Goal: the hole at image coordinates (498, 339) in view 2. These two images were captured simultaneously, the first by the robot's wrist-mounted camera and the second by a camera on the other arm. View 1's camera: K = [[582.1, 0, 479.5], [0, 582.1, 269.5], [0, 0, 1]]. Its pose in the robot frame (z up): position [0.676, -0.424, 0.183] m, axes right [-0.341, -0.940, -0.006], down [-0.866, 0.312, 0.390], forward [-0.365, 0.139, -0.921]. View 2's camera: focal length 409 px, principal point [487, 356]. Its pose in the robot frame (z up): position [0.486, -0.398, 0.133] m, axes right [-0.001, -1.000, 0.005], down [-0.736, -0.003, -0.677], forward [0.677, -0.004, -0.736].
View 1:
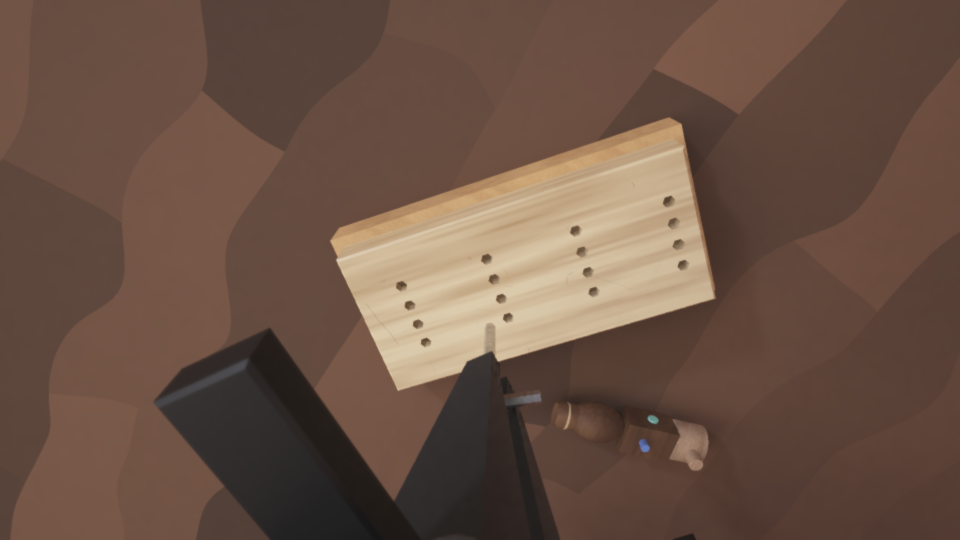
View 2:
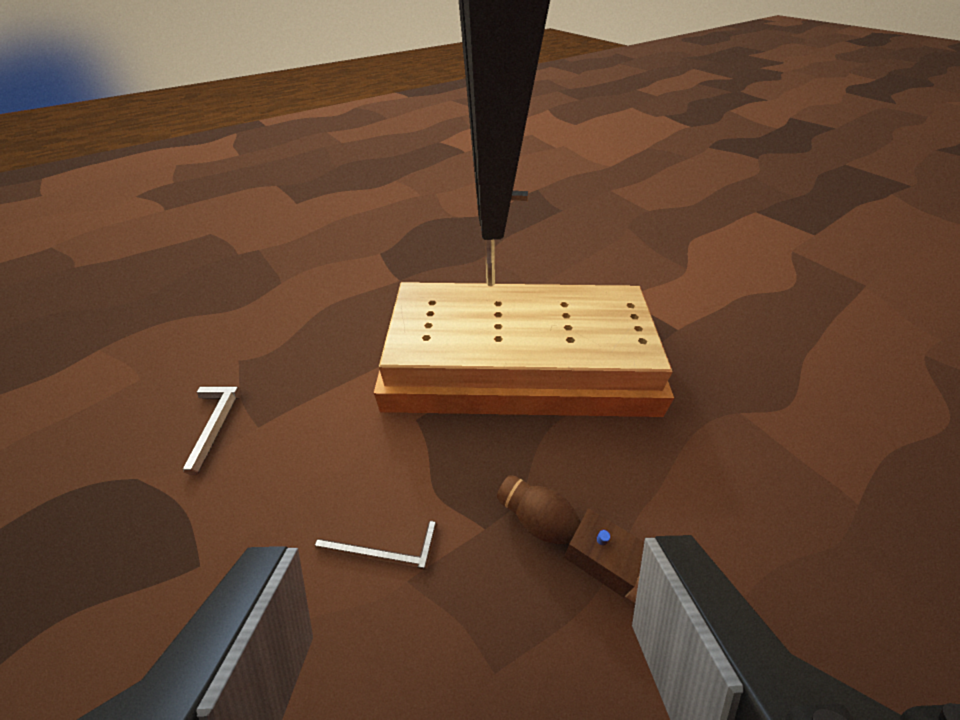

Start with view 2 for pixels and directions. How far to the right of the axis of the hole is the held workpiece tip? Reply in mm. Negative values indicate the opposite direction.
-3.3
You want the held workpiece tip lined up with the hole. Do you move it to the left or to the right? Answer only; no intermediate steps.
right
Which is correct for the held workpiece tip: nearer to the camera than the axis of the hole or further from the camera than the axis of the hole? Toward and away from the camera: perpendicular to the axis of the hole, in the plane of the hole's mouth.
further
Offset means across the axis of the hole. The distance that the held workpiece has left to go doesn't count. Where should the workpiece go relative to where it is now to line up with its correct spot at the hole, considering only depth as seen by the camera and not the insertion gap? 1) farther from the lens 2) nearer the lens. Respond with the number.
2
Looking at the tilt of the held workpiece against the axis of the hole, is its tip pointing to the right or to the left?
right
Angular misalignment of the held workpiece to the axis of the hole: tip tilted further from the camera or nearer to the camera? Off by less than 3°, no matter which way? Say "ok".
ok
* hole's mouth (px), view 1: [508, 317]
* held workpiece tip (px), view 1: [490, 326]
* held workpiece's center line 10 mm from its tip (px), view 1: [489, 346]
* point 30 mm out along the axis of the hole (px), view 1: [512, 371]
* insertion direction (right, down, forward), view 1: [0.01, -0.39, 0.92]
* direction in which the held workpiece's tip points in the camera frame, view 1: [0.03, -0.42, 0.91]
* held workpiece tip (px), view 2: [490, 284]
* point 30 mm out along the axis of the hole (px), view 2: [500, 273]
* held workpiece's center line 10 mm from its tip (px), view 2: [490, 261]
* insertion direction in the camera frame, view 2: [-0.01, 0.68, 0.74]
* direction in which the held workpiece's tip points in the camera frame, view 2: [0.03, 0.66, 0.75]
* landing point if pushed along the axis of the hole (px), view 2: [490, 323]
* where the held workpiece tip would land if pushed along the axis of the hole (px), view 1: [489, 296]
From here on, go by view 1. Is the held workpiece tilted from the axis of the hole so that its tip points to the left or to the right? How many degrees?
1° right
